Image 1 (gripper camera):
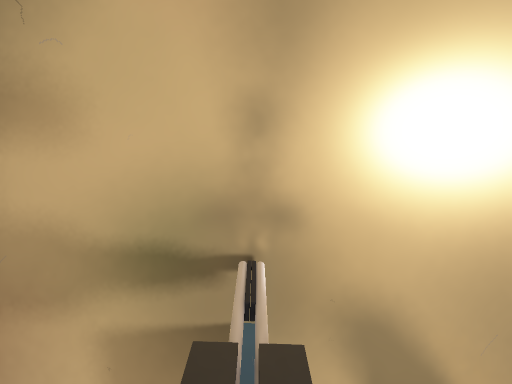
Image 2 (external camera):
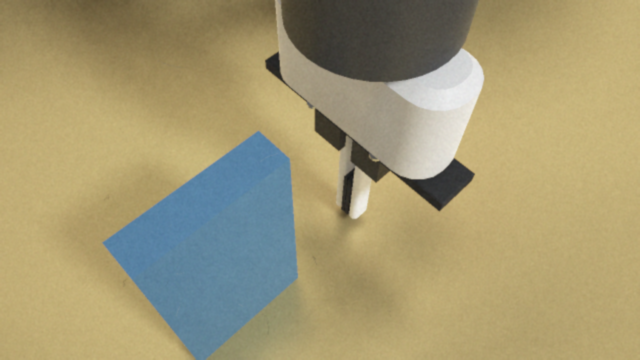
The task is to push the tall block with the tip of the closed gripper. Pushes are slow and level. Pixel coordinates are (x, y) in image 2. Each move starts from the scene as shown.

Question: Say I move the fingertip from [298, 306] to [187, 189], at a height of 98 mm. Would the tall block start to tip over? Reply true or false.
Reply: true

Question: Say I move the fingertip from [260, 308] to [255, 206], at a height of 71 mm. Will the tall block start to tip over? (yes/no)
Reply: yes
